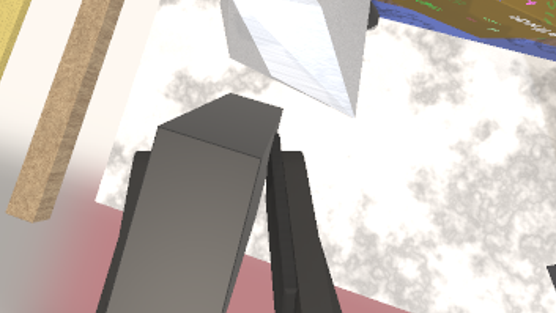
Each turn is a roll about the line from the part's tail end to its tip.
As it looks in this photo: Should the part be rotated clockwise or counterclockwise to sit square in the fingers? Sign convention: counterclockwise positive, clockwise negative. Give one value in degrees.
16
